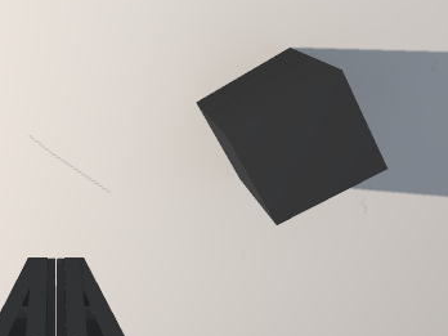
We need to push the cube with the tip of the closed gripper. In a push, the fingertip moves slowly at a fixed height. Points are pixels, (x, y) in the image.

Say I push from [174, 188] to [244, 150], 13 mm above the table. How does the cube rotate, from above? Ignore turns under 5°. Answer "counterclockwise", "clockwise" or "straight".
straight
